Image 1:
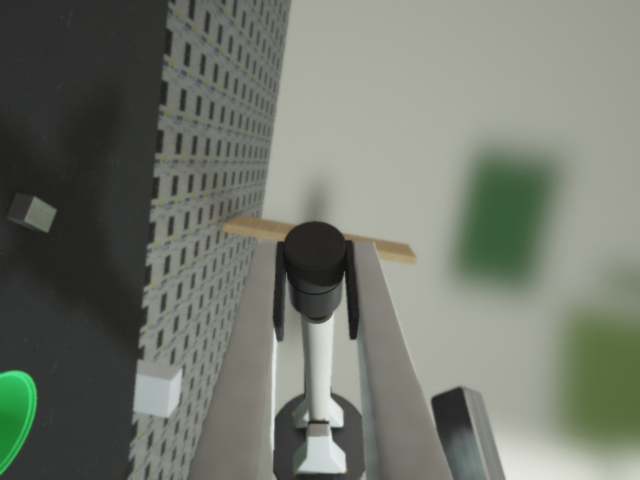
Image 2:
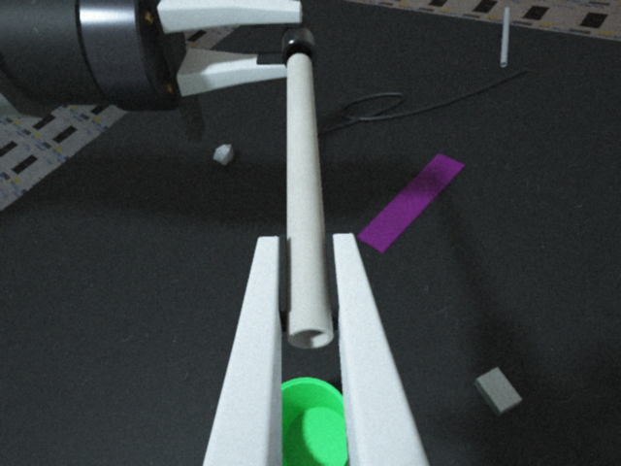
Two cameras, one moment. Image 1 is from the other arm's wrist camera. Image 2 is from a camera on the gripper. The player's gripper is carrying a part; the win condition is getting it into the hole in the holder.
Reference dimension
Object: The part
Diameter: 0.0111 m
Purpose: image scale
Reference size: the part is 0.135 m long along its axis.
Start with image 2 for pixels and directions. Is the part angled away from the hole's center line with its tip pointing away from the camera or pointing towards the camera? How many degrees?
0 degrees
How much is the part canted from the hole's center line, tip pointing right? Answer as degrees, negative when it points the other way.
0
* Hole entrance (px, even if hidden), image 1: (315, 294)
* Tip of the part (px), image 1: (316, 308)
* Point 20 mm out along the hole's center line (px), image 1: (316, 324)
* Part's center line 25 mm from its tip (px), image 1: (317, 341)
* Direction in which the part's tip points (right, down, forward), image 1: [0.00, -0.62, -0.78]
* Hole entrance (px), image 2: (299, 57)
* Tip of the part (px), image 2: (299, 65)
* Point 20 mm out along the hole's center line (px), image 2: (300, 78)
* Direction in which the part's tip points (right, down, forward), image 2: [-0.04, -0.75, 0.66]
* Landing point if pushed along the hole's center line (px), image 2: (299, 56)
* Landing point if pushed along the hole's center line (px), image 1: (316, 294)
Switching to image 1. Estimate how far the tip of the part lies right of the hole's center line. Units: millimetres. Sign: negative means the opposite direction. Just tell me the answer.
0
